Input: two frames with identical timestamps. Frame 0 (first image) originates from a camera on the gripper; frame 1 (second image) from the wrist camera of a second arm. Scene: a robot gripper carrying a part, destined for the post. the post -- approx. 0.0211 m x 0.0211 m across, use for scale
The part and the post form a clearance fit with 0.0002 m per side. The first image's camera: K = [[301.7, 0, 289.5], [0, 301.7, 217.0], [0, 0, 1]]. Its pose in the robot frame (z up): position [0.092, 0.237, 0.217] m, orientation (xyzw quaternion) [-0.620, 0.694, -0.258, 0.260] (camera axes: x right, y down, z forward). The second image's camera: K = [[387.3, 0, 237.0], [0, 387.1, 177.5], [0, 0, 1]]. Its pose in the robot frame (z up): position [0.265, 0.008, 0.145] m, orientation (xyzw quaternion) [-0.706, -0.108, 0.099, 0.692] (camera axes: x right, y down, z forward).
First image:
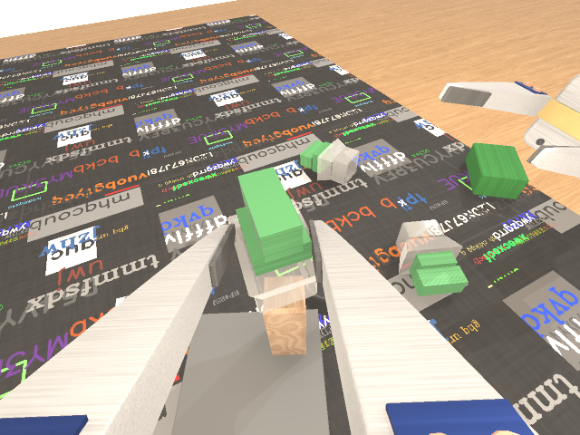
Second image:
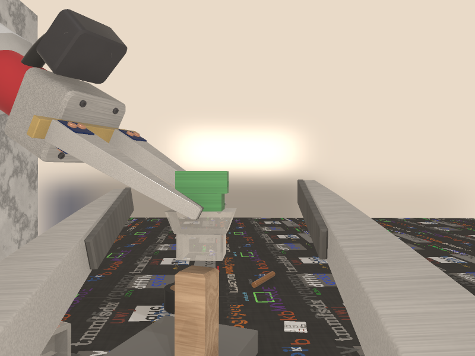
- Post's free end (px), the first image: (283, 292)
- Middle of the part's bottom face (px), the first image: (280, 278)
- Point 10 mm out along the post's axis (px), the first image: (282, 281)
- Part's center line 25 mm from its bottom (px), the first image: (275, 248)
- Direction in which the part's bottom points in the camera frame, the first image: [0.06, 0.67, 0.74]
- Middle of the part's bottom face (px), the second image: (202, 256)
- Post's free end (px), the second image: (197, 269)
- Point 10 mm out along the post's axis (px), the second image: (197, 254)
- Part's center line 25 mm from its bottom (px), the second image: (202, 217)
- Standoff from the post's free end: 8.6 mm
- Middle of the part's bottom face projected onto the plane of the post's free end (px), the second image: (202, 269)
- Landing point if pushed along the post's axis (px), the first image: (281, 287)
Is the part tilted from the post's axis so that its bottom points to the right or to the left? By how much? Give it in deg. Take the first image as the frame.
Right, 1 degree
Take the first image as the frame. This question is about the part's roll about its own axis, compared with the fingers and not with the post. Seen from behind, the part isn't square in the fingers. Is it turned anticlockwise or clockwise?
anticlockwise
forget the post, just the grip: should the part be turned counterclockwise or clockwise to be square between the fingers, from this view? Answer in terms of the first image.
clockwise
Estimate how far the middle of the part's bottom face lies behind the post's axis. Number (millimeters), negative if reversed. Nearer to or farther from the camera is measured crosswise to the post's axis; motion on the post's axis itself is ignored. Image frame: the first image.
2.8
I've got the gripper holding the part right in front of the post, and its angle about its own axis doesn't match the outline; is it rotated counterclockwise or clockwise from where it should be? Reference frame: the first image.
It's rotated 18° counterclockwise from where it should be.
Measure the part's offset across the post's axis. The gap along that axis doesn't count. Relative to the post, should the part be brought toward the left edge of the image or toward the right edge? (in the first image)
It should be brought toward the right edge.
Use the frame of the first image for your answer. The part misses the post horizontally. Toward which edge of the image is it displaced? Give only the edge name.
left
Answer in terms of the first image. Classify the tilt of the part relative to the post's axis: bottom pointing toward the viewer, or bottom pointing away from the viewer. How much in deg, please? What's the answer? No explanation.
Away, 1 degree
